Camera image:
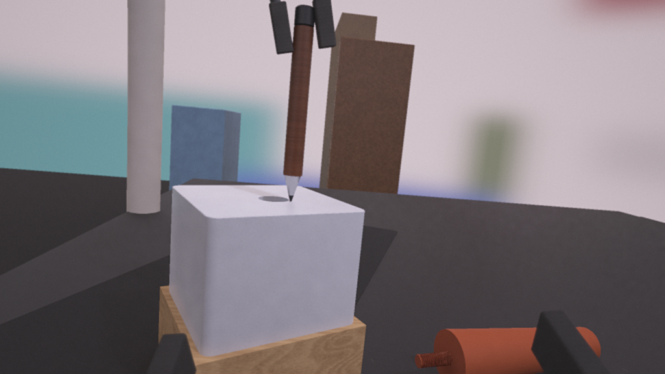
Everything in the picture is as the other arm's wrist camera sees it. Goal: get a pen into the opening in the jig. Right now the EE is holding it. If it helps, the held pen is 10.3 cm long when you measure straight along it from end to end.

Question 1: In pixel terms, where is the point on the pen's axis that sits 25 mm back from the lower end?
[294, 156]
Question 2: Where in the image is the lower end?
[290, 201]
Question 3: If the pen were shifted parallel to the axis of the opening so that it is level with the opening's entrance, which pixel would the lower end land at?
[290, 201]
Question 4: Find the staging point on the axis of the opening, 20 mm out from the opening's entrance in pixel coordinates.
[276, 163]
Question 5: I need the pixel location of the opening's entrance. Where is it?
[273, 198]
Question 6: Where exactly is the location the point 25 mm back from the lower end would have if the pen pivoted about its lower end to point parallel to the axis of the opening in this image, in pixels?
[294, 156]
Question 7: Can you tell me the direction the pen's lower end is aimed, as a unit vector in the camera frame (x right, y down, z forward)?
[-0.09, 0.99, 0.15]
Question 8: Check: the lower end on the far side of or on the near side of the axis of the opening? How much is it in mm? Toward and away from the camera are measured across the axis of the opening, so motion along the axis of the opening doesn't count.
Can't tell exactly from this view: probably between 10 mm to the near side and 3 mm to the far side. I'd look again from closer, or from another side.
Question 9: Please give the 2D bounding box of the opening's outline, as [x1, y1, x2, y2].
[258, 196, 289, 202]
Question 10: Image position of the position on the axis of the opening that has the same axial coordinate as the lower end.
[273, 198]
